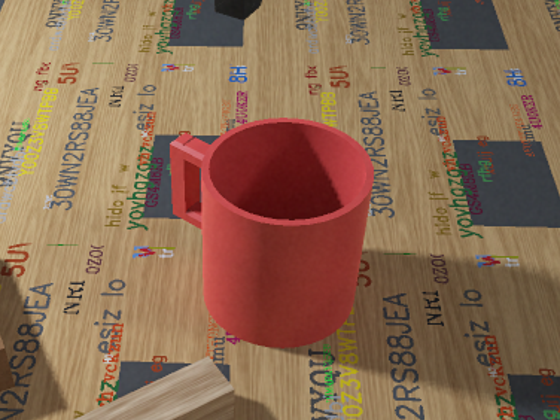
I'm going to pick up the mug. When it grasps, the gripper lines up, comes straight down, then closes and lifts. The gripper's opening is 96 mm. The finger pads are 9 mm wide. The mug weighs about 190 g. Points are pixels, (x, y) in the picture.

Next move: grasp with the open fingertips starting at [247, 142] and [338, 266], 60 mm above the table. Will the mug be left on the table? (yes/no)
no
